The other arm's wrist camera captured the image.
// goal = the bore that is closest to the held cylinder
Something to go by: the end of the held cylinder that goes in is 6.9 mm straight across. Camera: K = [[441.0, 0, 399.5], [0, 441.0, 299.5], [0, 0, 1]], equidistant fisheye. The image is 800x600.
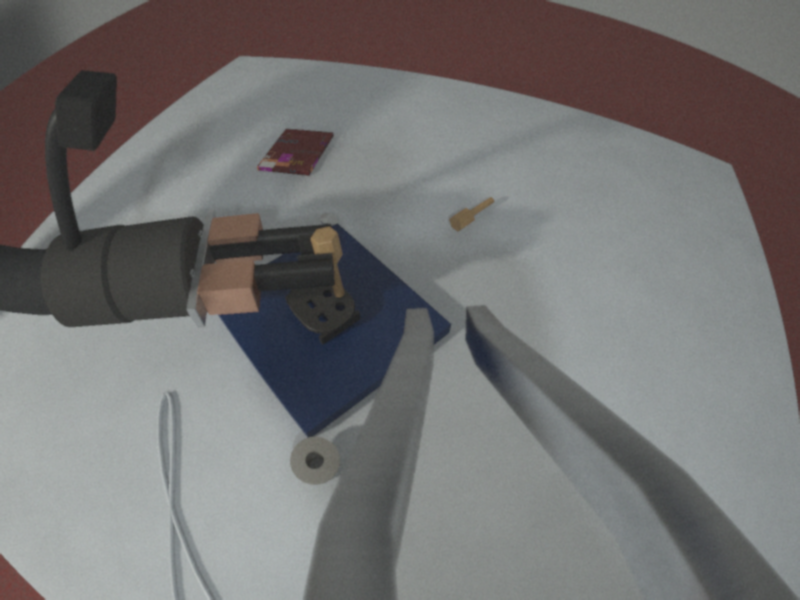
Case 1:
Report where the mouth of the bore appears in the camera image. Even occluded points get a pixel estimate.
(340, 306)
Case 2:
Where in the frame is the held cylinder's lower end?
(339, 293)
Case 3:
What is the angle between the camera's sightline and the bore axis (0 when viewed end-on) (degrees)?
36.6°
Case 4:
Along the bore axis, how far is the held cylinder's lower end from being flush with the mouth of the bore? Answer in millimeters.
16 mm
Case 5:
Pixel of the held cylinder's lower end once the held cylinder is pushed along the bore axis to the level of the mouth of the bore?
(341, 307)
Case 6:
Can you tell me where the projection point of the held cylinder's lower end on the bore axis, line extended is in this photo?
(338, 292)
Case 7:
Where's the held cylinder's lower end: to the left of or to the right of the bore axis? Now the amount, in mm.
Right, 1 mm
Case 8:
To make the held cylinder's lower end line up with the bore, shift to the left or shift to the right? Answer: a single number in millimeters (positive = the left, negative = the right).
1
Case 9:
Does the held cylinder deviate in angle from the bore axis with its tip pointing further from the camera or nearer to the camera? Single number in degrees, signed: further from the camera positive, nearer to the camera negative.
-4.2
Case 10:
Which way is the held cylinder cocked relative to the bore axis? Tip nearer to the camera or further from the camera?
Nearer
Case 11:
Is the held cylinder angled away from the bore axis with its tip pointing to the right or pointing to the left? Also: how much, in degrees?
Right, 4.9°
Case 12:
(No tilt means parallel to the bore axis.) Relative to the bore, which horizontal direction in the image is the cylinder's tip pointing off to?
Right
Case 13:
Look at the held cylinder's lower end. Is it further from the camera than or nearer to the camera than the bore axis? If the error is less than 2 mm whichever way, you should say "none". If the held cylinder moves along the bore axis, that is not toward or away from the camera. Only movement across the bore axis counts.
none
